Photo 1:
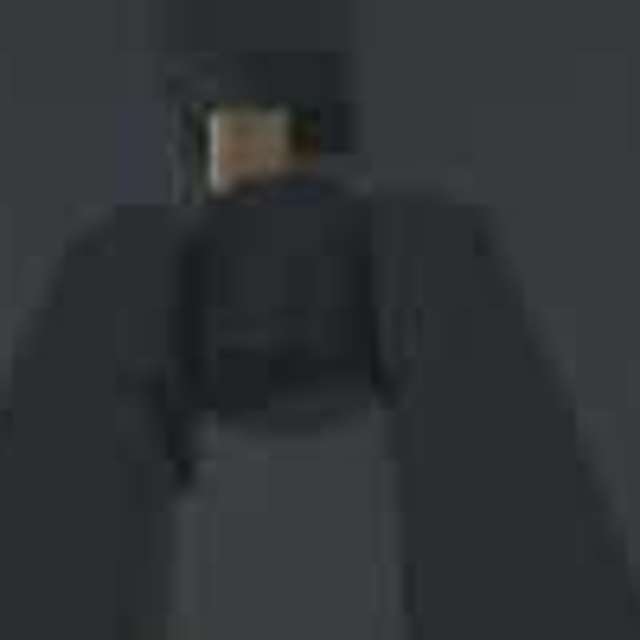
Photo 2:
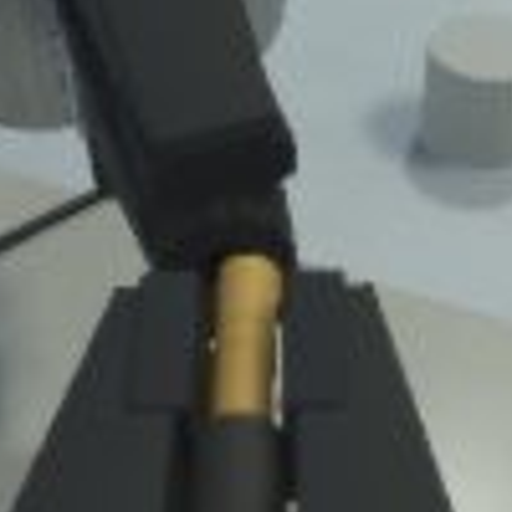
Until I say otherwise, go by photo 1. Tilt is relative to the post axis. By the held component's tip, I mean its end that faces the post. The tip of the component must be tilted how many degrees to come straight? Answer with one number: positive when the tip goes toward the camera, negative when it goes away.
+9°

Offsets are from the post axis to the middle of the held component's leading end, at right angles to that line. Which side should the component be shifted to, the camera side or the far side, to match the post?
The far side, 3 mm.

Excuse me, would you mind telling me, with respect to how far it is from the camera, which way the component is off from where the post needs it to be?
Too near the camera

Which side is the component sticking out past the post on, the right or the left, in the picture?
right
